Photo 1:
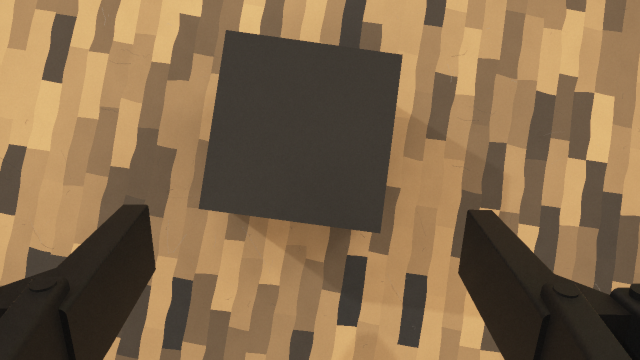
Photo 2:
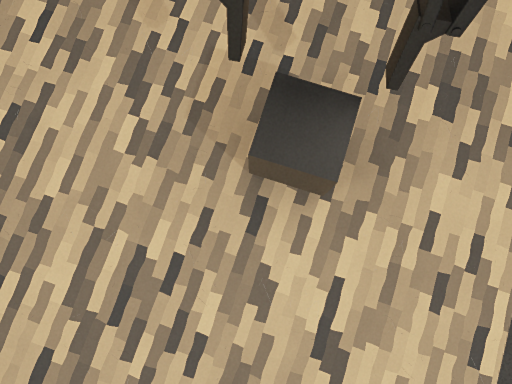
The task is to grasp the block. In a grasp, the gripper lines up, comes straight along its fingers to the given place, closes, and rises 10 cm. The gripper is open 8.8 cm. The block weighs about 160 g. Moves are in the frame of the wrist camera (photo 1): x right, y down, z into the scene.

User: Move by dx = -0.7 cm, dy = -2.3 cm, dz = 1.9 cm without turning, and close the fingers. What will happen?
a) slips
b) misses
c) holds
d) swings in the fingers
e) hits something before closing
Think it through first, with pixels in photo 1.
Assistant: Open fingertips: (152, 161) and (423, 165)
Their height above the table: 4.9 cm
Way in: clear.
The fingers overlap it by 0.9 cm from their tips.
Width at the pads: 6.0 cm
Once gripped, the pads press on it about 10° from head-on.
Weight: about 160 g
Center of mass: (303, 142)
The pads can hold that.
Answer: c
